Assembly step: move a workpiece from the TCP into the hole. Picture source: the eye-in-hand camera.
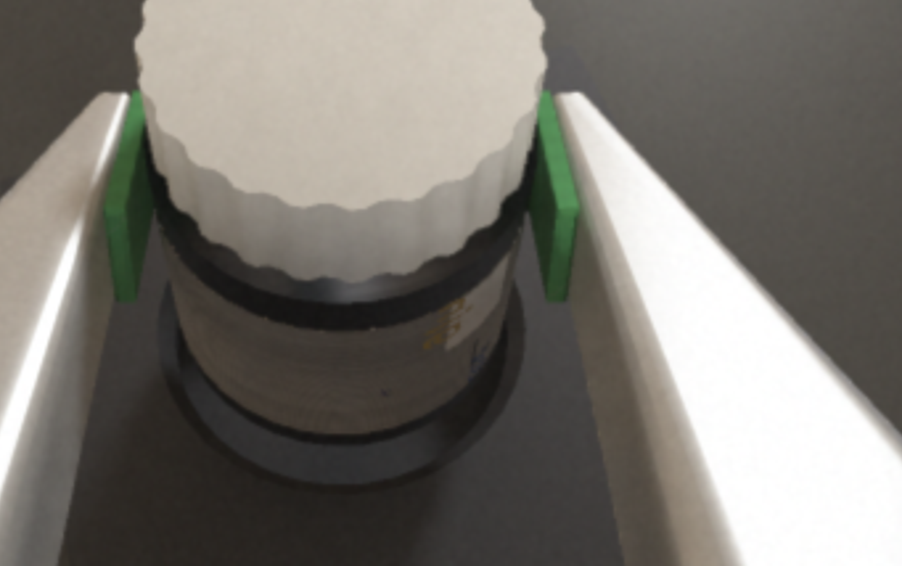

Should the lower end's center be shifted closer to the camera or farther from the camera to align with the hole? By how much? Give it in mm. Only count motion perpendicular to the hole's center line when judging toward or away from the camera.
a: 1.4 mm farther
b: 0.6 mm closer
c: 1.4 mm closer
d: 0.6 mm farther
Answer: a
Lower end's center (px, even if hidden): (341, 307)
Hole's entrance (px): (341, 324)
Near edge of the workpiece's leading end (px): (341, 436)
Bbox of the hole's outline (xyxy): [174, 187, 509, 478]
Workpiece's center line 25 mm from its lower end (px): (341, 196)
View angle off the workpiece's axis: 27°
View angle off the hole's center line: 27°
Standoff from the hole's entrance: 7.5 mm
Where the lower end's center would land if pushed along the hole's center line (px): (341, 334)
